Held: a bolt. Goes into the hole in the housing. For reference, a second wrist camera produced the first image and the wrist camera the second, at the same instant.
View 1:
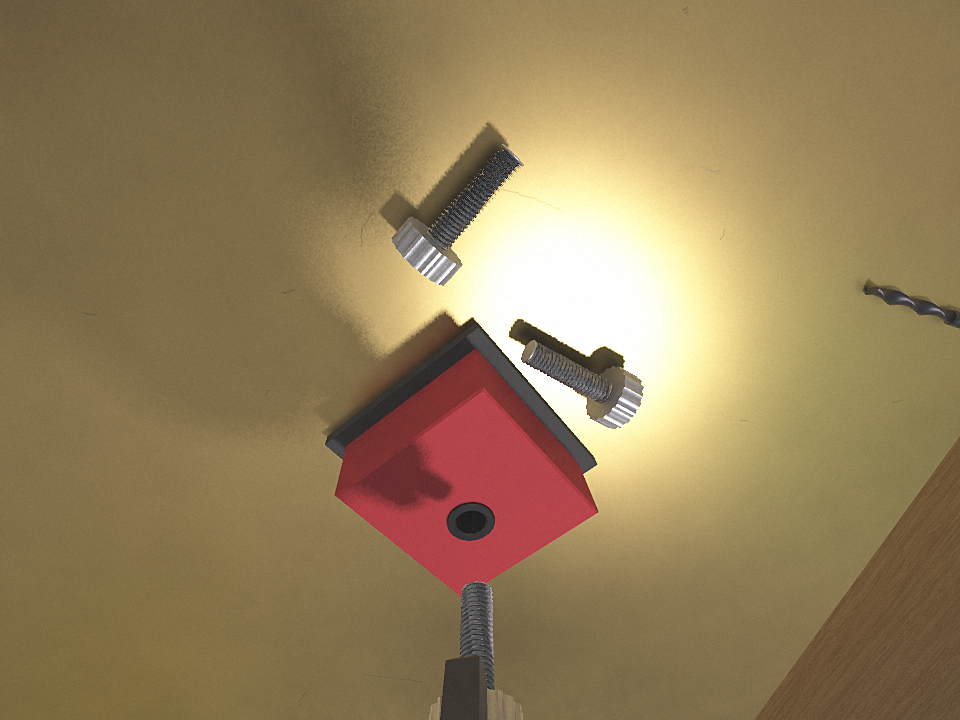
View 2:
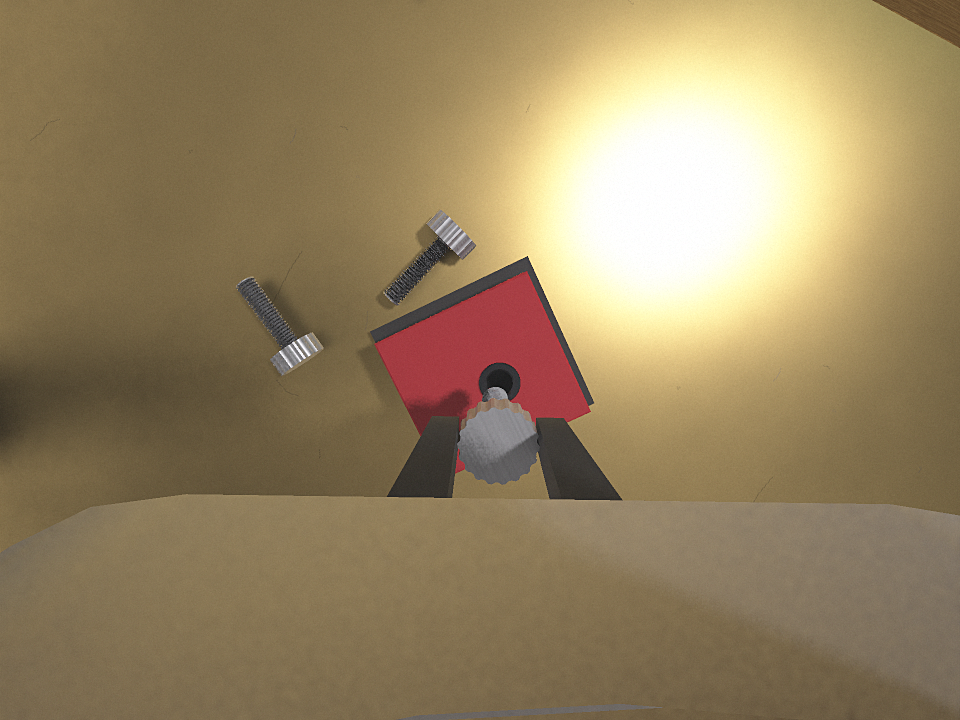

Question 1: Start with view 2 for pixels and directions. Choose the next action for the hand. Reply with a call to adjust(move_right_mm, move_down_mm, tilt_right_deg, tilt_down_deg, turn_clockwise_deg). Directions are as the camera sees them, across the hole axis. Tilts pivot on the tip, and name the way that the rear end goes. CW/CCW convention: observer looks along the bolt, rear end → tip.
adjust(2.4, 0.1, 0, -5, 0)
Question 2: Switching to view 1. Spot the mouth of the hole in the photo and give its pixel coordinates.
[471, 523]
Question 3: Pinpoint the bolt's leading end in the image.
[476, 591]
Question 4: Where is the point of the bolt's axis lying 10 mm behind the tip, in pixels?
[476, 626]
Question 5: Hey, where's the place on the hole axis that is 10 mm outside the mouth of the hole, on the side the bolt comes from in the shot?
[473, 548]
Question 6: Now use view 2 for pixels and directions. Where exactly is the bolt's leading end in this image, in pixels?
[495, 399]
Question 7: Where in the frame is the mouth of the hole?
[499, 383]
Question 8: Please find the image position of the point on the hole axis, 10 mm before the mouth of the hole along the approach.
[500, 389]
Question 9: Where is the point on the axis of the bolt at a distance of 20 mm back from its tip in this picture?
[496, 421]
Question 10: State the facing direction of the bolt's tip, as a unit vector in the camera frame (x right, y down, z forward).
[0.01, -0.22, 0.98]
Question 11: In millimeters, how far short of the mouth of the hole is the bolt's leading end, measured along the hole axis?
26.6 mm
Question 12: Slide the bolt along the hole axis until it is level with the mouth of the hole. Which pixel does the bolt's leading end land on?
[493, 383]
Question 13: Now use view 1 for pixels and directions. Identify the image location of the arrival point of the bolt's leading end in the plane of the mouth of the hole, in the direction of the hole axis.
[469, 517]
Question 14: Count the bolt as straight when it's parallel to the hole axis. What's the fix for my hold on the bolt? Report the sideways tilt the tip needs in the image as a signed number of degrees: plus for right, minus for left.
-5°
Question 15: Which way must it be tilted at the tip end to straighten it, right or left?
left
